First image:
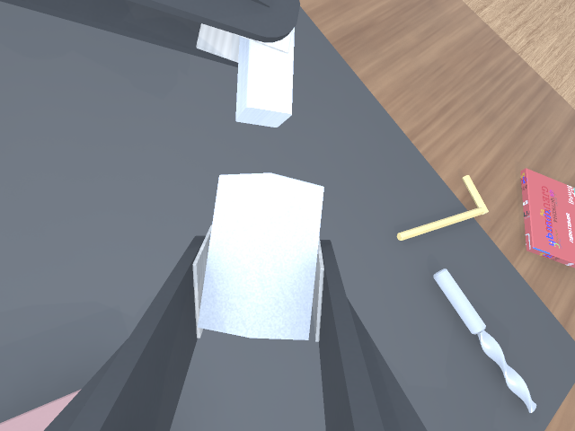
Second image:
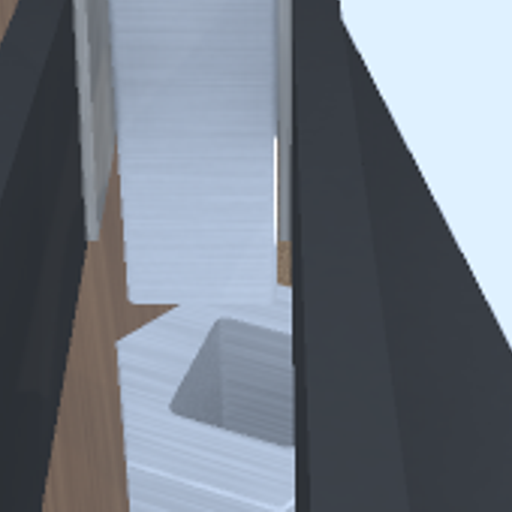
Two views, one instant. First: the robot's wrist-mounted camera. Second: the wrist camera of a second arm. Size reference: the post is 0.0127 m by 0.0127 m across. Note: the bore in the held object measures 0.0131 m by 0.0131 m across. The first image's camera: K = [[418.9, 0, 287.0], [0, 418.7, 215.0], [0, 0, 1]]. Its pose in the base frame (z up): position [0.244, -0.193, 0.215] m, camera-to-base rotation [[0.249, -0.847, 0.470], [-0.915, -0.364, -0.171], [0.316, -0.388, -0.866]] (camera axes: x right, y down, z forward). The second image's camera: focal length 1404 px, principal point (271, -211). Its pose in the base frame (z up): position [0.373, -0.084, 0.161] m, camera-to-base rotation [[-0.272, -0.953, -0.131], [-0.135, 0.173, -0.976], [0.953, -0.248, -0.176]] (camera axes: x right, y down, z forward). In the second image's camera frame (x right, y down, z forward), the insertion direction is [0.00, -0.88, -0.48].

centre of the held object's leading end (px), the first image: (272, 187)
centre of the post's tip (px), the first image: (262, 117)
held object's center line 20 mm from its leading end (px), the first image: (263, 263)
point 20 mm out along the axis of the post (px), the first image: (260, 189)
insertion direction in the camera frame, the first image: [0.03, -0.99, 0.11]
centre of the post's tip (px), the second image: (205, 246)
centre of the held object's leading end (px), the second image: (255, 378)
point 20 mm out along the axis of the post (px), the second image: (209, 398)
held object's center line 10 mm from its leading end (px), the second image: (257, 454)
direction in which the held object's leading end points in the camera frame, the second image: [-0.02, -0.92, -0.39]
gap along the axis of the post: 19.8 mm
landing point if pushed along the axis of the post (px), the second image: (254, 229)
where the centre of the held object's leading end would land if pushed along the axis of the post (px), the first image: (275, 114)
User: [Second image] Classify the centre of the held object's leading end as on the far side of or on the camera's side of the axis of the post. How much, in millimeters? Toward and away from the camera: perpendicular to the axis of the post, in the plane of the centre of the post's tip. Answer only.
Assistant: 1.9 mm to the far side
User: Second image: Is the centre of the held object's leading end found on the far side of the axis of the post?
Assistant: yes
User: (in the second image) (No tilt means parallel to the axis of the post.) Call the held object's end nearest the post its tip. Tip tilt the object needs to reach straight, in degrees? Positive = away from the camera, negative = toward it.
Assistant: -5°
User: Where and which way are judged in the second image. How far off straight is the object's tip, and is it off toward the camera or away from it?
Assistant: 5°, away from the camera
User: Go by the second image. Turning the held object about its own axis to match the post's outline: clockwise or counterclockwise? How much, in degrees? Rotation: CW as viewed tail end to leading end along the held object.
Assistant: 21 degrees clockwise
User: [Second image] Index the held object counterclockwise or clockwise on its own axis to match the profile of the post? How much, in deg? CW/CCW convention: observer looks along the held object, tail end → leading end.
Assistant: 21 degrees clockwise
